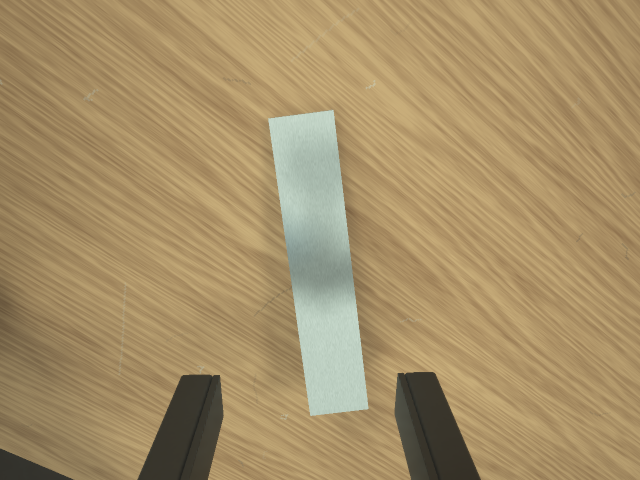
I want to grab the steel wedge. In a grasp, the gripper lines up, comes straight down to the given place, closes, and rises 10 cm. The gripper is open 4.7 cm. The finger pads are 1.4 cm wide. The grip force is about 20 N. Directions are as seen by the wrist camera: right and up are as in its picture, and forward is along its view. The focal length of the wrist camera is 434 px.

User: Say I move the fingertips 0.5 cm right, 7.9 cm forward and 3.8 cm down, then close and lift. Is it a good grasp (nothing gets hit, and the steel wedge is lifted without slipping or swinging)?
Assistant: No.
